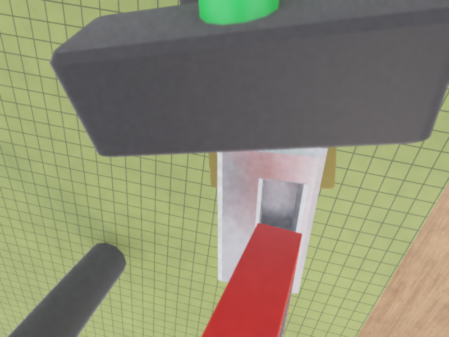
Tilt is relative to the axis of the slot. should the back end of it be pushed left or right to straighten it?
right

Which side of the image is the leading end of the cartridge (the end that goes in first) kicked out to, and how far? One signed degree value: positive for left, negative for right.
-9°

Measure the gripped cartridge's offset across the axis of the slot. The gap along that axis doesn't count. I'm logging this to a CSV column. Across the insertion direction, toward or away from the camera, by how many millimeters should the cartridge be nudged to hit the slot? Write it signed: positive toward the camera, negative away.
2.7

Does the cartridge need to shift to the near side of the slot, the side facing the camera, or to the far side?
near

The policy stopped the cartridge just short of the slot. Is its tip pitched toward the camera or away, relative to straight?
Its tip is pitched away from the camera.

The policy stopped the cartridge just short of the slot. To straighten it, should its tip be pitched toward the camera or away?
Its tip should be pitched toward the camera.

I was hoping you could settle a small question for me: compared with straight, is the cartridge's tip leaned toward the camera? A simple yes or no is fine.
No
